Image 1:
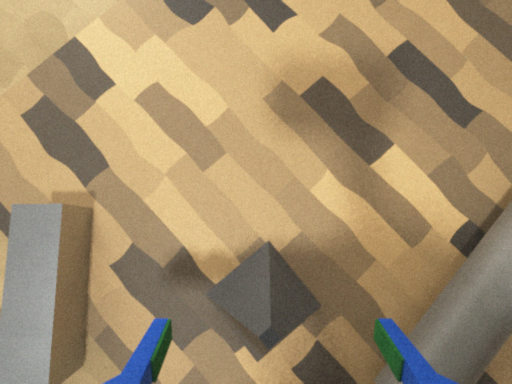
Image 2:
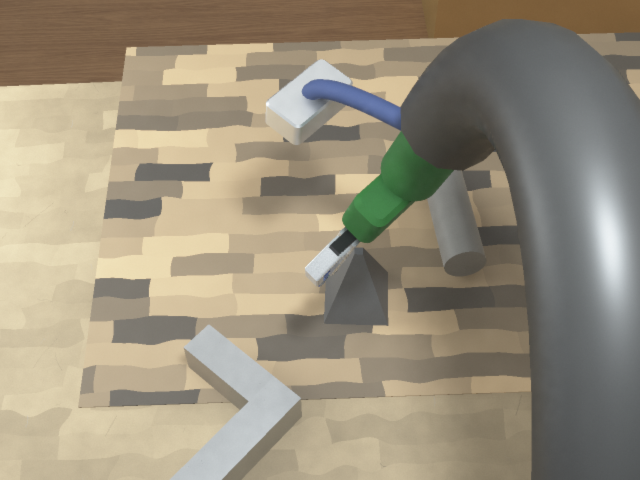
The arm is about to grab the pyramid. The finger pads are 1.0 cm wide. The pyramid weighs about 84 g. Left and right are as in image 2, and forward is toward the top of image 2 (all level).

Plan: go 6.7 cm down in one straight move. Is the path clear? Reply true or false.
true
